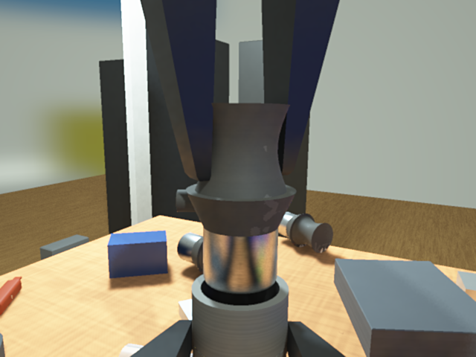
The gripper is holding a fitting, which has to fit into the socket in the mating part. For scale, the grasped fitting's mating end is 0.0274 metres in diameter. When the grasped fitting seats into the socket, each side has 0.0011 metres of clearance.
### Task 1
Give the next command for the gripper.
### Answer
It's lined up and straight, so push it straight in.
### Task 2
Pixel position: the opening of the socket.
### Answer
(240, 286)
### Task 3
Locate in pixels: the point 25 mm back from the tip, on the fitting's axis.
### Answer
(240, 212)
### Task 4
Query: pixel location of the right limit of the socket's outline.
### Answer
(279, 286)
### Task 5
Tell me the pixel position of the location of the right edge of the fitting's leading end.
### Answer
(275, 277)
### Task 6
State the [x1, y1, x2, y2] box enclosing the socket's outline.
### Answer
[200, 270, 279, 305]
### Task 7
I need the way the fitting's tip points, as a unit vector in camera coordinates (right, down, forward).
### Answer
[-0.01, 0.99, 0.16]
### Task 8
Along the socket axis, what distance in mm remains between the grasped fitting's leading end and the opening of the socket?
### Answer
3.4 mm
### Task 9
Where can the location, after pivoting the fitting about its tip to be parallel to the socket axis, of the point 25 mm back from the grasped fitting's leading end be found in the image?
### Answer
(240, 212)
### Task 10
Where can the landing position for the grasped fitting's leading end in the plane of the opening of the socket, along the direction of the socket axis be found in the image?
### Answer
(240, 286)
